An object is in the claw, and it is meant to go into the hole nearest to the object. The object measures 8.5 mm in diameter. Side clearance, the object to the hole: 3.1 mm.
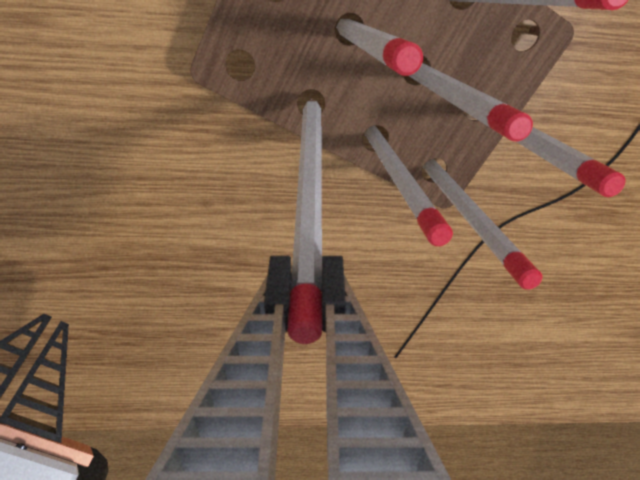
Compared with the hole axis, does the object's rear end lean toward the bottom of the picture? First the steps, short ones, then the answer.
Leading end at [312, 99]
50 mm back along its center line: [310, 147]
If it were straight, that would be at [320, 124]
The difference has a component of 22.7 px toward the bottom of the picture
At about 2.46 px/mm, that's 22.7 / 2.46 = 9.2 mm
Its rear end leans asin(9.2 / 50) = 11° that way, so its leading end points toward the top of the picture
Answer: Yes
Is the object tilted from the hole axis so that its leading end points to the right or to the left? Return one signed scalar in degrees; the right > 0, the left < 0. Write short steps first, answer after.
Leading end at [312, 99]
50 mm back along its center line: [310, 147]
If it were straight, that would be at [320, 124]
The difference has a component of 9.8 px to the left
At about 2.48 px/mm, that's 9.8 / 2.48 = 4.0 mm
Its rear end leans asin(4.0 / 50) = 5° that way, so its leading end points to the right
Answer: +5
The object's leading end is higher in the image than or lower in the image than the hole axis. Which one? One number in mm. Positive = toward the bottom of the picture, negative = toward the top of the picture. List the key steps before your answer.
Leading end at [312, 99], hole at [311, 103]
Gap along the axis ≈ 11.9 mm
Pushed straight in, it lands at [310, 94]
Its miss has a component of 9.3 px toward the top of the picture
Scale that way ≈ 1.99 px/mm
Offset = 9.3 / 1.99 = 4.7 mm
Answer: -4.7
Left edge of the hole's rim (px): [297, 104]
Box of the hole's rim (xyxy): [297, 89, 325, 117]
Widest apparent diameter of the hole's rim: 29 px
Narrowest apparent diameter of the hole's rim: 28 px
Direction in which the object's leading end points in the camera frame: [0.00, -0.63, 0.78]
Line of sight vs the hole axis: 12 degrees
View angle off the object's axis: 22 degrees
